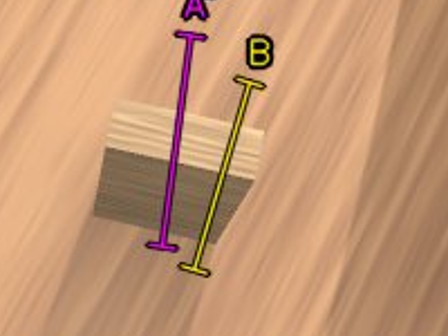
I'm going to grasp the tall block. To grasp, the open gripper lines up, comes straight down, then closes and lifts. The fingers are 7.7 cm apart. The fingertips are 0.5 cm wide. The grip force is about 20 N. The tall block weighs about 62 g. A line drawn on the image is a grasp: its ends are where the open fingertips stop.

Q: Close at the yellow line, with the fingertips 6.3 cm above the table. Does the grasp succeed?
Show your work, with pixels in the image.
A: Open fingertips: (194, 269) and (249, 82)
Way in: clear.
The fingers overlap it by 4.2 cm from their tips.
Width at the pads: 1.9 cm
Once gripped, the pads press on it head-on.
Weight: about 62 g
Center of mass: (170, 177), 1.8 cm horizontally from the middle of where it's gripped
The pads can hold that.
Answer: Yes.
